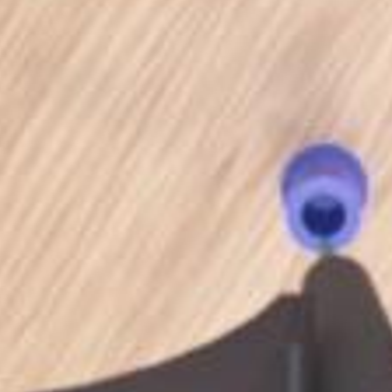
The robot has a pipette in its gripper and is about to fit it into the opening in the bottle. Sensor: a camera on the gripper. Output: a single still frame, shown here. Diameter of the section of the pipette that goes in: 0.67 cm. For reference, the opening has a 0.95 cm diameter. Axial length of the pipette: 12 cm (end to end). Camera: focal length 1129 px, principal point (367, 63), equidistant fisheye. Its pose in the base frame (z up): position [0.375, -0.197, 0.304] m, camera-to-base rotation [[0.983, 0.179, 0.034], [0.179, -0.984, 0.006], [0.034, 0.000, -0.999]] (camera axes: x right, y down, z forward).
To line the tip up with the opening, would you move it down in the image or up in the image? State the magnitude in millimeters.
Up, 1 mm

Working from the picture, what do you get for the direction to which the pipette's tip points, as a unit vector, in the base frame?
[-0.05, -0.01, -1.00]

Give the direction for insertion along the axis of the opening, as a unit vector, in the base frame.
[0.00, 0.00, -1.00]

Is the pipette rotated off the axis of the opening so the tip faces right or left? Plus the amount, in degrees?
Left, 2.6°

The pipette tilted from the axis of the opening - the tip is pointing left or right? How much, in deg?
Left, 2.6°
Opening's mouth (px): (323, 215)
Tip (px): (323, 239)
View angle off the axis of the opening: 7.7°
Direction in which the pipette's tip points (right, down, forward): [-0.08, 0.00, 1.00]

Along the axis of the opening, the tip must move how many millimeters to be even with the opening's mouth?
Unclear when looking along the axis: about 9 to 34 mm. A look from the side would settle it.
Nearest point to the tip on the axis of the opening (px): (323, 231)
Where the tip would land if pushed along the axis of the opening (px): (323, 222)
